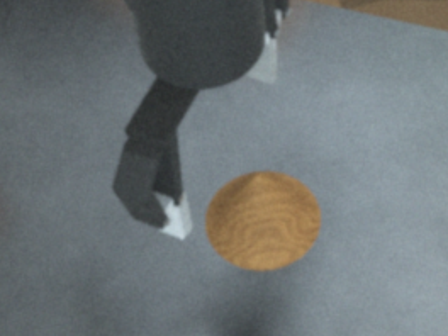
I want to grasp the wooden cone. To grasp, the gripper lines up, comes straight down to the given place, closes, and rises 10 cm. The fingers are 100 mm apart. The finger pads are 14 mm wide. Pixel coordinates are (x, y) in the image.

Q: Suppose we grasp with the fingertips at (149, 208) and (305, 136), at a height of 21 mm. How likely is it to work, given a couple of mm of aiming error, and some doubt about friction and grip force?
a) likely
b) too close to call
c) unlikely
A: c
